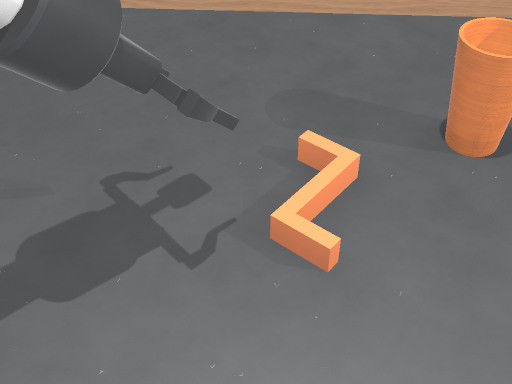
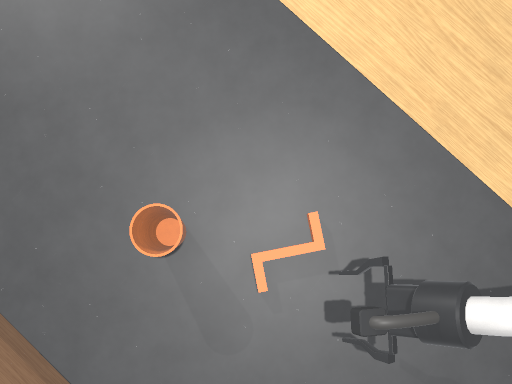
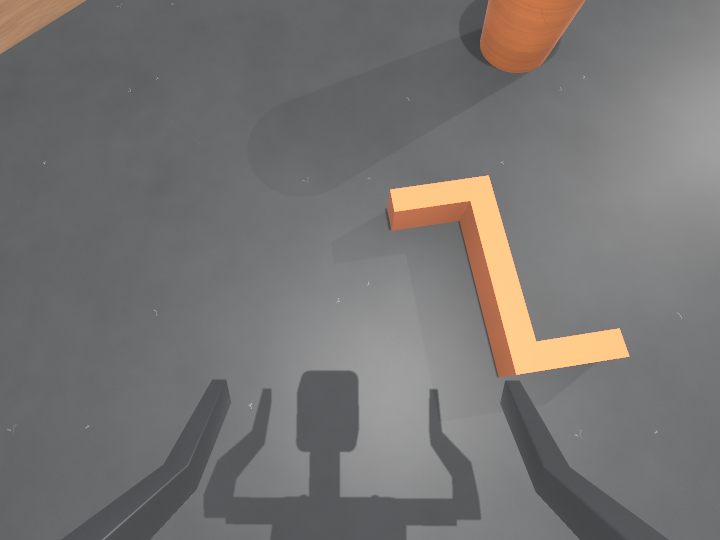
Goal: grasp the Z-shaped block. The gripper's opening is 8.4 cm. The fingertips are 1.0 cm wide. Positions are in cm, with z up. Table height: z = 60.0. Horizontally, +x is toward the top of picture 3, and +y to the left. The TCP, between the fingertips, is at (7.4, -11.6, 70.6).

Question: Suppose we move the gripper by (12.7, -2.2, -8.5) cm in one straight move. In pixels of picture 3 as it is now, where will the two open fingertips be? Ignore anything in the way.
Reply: (331, 174) and (469, 174)

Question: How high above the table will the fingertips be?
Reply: 2.0 cm

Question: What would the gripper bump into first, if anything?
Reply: The Z-shaped block
